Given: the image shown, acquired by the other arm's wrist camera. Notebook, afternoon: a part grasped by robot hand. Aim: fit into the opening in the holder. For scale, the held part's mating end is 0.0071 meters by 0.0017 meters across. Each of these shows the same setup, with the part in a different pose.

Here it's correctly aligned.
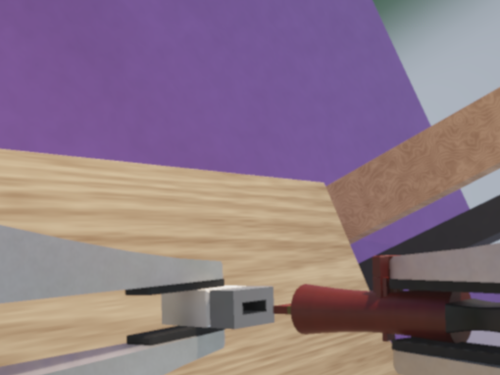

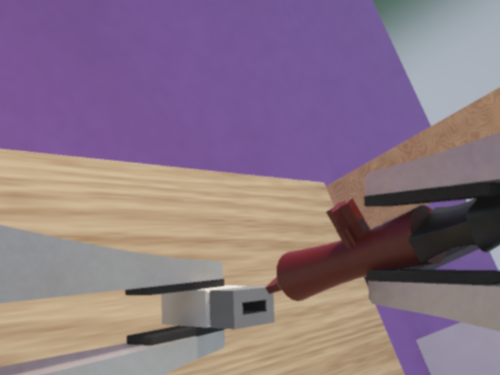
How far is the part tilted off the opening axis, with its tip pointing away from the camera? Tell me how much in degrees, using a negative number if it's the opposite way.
+8
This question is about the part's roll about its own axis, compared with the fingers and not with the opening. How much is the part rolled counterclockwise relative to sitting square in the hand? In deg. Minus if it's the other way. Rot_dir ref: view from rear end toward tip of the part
+28
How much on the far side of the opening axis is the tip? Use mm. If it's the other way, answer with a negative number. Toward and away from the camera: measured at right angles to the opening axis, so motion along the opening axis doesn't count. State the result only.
-0.4
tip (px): (275, 282)
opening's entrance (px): (254, 307)

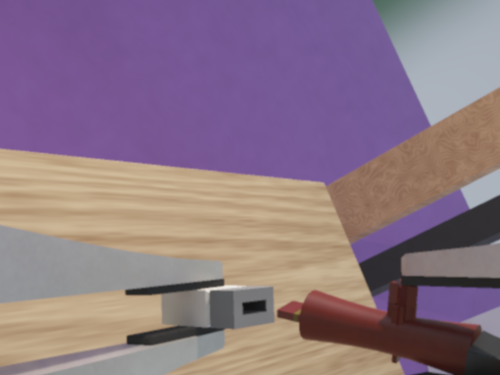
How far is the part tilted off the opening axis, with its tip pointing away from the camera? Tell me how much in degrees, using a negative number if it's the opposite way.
-12
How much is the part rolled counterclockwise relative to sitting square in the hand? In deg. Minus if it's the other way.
+11
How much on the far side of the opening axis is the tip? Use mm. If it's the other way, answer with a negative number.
+0.1
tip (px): (284, 308)
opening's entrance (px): (254, 307)

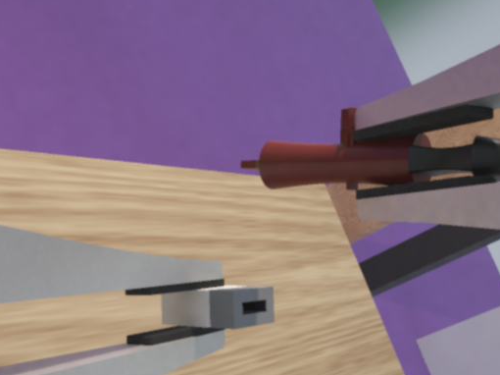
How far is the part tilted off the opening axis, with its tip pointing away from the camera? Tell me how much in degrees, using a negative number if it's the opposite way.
-4
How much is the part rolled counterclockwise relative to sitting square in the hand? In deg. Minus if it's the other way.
0
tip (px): (250, 165)
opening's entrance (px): (254, 307)

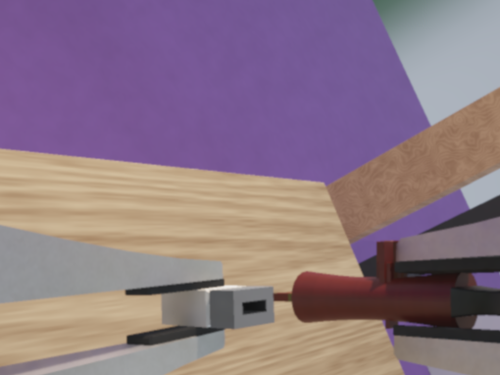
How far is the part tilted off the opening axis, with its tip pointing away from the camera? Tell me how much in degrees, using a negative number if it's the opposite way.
0
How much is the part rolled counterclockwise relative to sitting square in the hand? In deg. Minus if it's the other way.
+5
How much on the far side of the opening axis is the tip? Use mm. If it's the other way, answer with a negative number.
-2.8
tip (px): (283, 296)
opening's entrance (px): (254, 307)

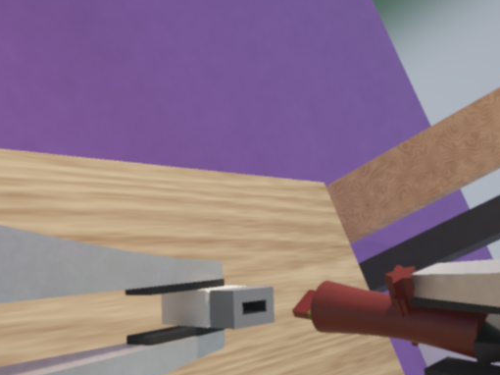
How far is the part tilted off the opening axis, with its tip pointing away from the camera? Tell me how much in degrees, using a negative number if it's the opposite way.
-1
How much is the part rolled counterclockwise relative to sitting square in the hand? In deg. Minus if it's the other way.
+21
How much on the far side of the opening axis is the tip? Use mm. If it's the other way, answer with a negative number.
-0.4
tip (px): (301, 302)
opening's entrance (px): (254, 307)

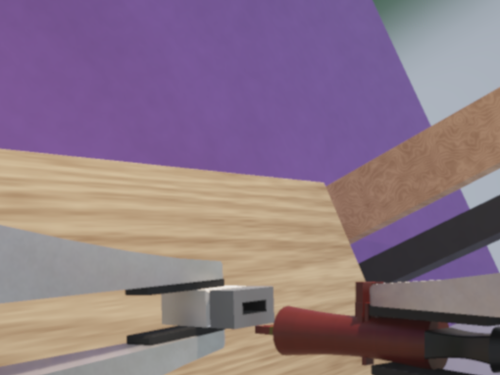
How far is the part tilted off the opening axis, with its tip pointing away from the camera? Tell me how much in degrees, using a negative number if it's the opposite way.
-3
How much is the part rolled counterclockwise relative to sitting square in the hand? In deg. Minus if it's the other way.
-4
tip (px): (264, 328)
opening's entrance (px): (254, 307)
